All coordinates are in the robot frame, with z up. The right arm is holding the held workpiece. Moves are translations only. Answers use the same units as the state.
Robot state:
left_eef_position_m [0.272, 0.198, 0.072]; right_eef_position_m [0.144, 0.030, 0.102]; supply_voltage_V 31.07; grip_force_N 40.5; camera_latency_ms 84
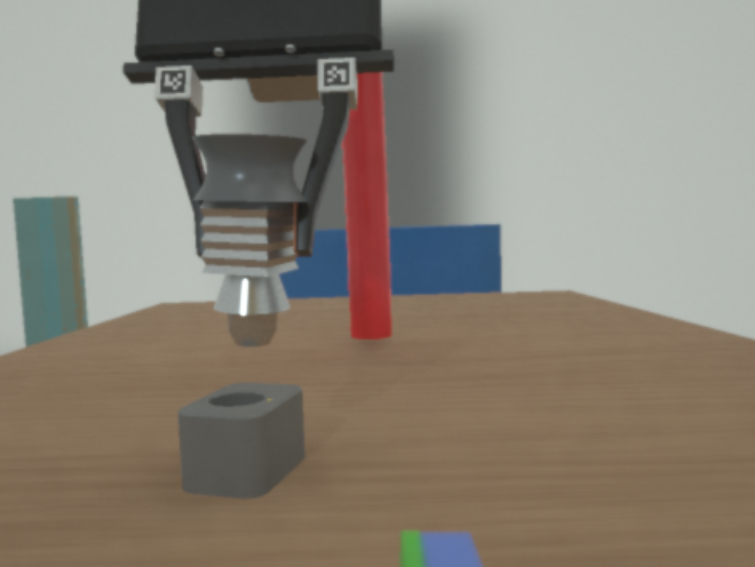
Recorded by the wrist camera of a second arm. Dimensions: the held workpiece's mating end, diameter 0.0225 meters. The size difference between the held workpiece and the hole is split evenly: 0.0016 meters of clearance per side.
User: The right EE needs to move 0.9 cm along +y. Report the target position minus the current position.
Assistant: [0.000, 0.009, 0.000]
